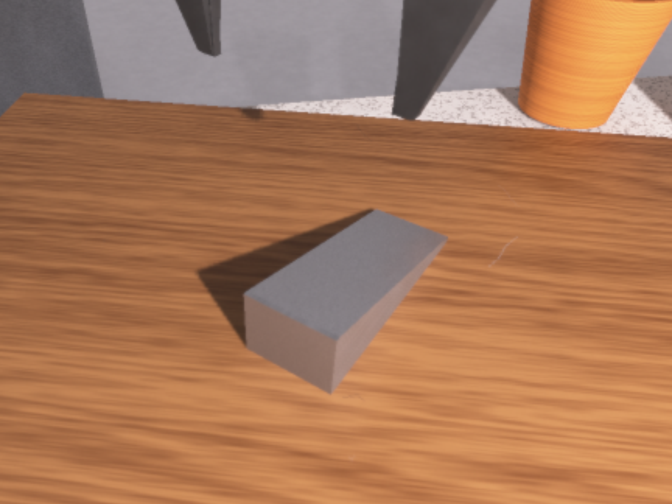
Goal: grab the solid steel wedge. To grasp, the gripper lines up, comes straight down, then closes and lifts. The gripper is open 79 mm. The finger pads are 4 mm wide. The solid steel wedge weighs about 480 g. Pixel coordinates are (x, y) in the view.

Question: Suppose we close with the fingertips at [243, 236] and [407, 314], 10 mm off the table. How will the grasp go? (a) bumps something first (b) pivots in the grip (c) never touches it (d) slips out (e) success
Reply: e
